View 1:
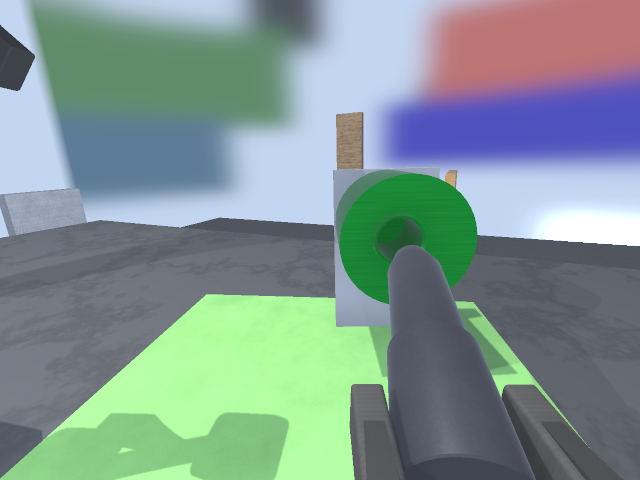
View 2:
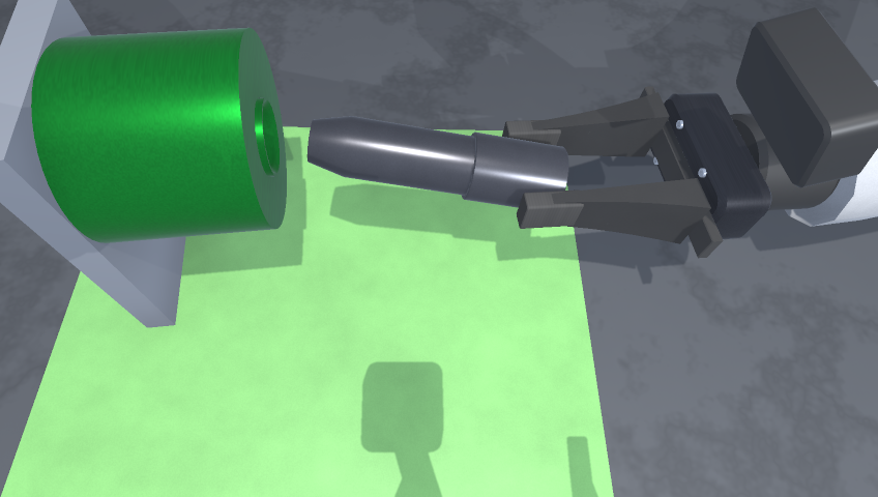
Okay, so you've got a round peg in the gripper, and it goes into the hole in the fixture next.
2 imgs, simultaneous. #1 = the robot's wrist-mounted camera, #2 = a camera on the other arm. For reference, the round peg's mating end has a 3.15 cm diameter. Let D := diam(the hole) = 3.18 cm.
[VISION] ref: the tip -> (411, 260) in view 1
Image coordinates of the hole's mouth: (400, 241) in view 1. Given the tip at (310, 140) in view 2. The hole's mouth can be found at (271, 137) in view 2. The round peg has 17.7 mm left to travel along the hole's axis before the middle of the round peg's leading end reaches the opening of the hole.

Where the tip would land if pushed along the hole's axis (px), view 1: (404, 252)
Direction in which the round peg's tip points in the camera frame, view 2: [-0.98, -0.13, -0.14]
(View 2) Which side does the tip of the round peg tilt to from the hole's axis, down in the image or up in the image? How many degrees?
Up, 13°
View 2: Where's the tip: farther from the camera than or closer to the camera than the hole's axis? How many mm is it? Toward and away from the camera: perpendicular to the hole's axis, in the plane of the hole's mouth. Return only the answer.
Farther, 8.1 mm
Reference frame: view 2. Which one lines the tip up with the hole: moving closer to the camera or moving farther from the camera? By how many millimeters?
Closer, 8.1 mm
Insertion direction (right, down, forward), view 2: [-0.99, 0.09, -0.09]
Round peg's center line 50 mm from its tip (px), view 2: (407, 156)
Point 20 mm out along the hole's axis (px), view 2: (312, 134)
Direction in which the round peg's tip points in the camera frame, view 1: [0.17, -0.41, 0.90]
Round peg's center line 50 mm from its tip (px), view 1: (421, 306)
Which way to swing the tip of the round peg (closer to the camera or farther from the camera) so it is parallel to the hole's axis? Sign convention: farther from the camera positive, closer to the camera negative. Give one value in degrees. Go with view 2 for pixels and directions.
1
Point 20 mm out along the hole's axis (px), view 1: (408, 249)
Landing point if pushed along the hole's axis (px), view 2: (275, 143)
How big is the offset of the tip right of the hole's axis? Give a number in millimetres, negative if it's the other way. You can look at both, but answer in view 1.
3.2
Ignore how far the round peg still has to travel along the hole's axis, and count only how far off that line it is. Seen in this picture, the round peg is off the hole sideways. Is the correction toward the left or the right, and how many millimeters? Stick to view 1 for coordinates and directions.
Toward the left, 3.2 mm
